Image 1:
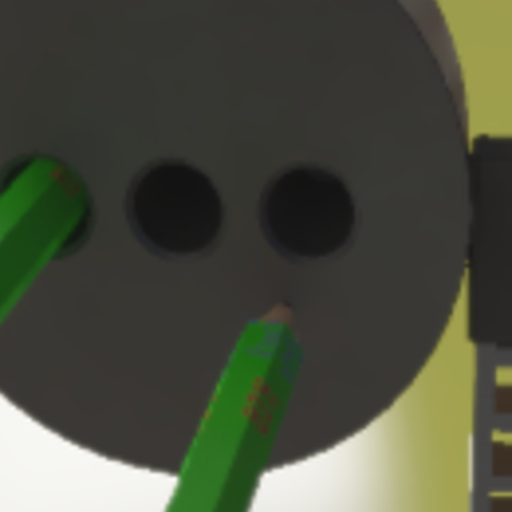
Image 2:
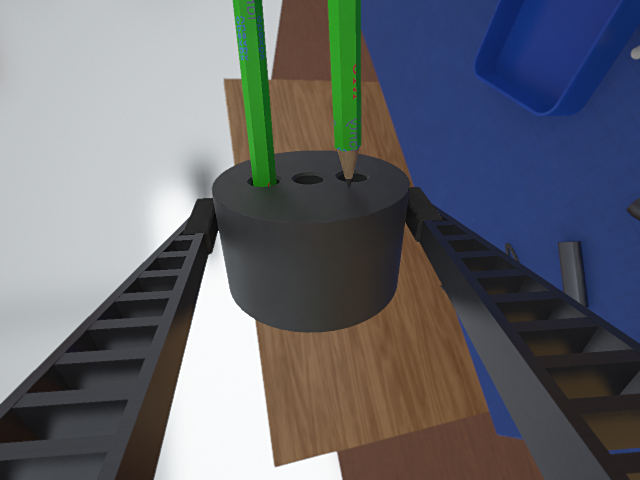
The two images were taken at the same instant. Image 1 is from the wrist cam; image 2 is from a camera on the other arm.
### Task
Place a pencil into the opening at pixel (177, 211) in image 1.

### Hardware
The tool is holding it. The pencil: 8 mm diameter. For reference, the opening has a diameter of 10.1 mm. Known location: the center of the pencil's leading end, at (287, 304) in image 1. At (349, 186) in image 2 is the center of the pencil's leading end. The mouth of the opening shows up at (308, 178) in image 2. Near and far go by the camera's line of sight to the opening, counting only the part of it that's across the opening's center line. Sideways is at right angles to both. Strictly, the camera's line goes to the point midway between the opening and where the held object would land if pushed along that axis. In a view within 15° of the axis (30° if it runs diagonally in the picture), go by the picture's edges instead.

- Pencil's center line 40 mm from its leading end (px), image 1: (224, 466)
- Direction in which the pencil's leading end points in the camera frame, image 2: [0.09, 0.82, 0.57]
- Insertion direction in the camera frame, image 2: [0.03, 0.86, 0.50]
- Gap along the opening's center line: 0 mm
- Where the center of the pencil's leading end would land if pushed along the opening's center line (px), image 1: (287, 303)
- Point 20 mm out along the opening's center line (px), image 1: (147, 263)

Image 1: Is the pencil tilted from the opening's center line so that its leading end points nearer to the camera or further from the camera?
Nearer
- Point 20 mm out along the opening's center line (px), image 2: (307, 117)
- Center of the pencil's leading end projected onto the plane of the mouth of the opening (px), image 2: (349, 187)
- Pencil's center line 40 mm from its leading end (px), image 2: (345, 45)

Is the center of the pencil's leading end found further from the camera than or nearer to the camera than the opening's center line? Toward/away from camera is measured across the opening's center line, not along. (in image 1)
Further
